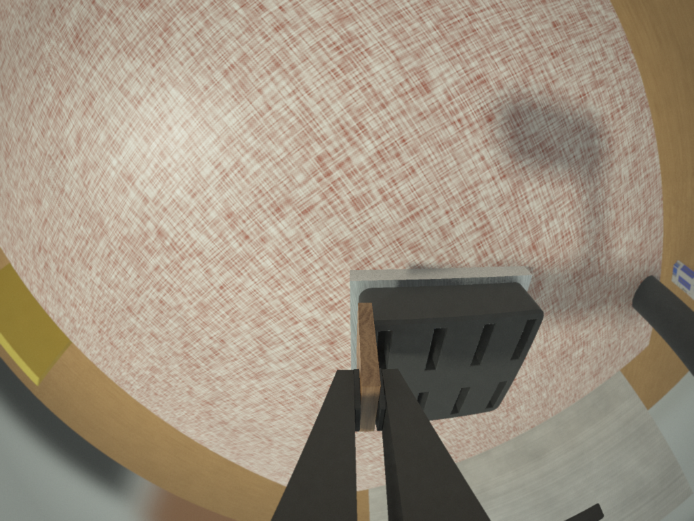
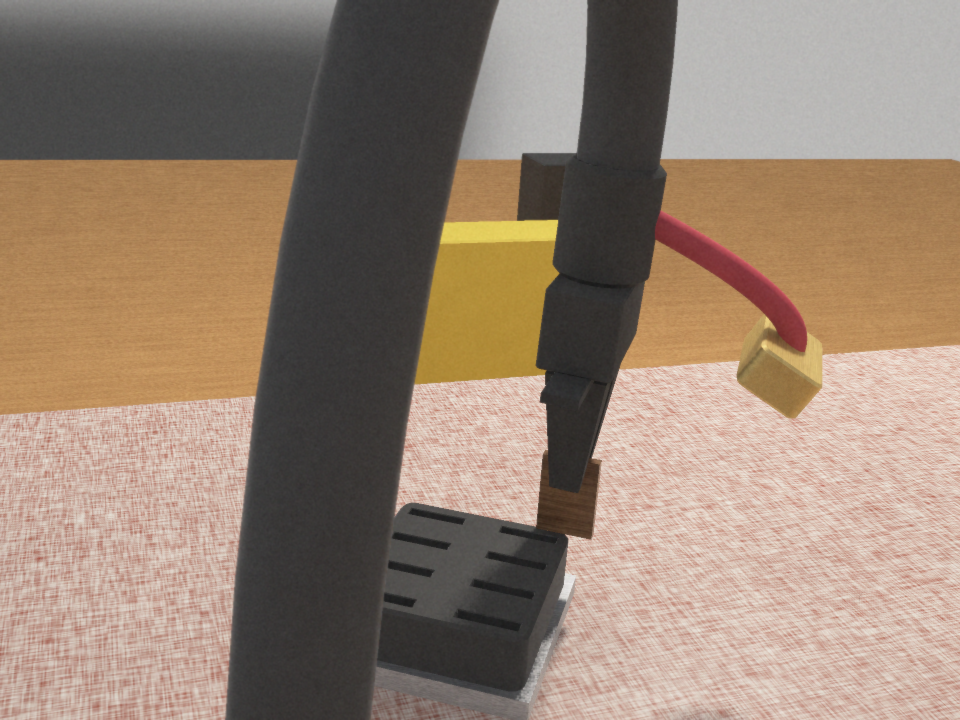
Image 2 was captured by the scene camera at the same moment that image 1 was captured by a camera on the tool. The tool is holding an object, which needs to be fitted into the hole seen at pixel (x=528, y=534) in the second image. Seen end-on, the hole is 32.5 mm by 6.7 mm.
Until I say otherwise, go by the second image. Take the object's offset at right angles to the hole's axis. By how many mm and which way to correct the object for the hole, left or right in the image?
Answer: 20 mm left
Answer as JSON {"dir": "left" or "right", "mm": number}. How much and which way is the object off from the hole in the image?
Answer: {"dir": "right", "mm": 20}
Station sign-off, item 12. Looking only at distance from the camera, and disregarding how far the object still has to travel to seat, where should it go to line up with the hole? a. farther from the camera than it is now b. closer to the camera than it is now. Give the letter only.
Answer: b
